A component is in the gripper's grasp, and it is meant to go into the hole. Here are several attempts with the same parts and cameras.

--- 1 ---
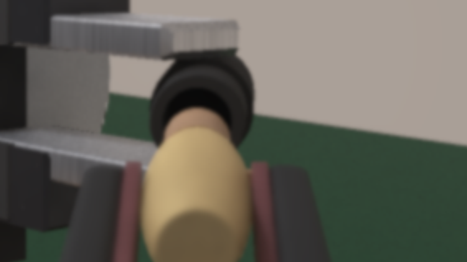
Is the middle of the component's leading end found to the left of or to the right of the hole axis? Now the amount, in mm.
Right, 1 mm
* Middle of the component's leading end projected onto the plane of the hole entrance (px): (200, 130)

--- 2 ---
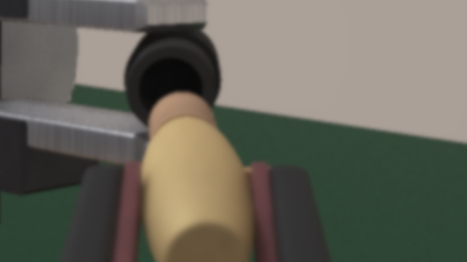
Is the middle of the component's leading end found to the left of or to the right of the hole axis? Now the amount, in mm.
Right, 3 mm
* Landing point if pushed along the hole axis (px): (184, 101)

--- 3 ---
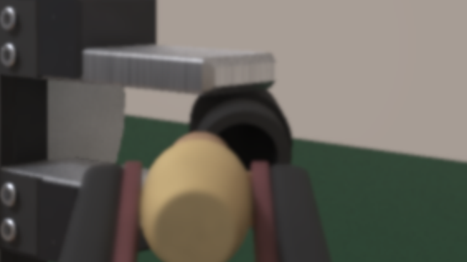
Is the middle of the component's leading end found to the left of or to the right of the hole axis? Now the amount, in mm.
Left, 8 mm
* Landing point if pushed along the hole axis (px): (199, 155)
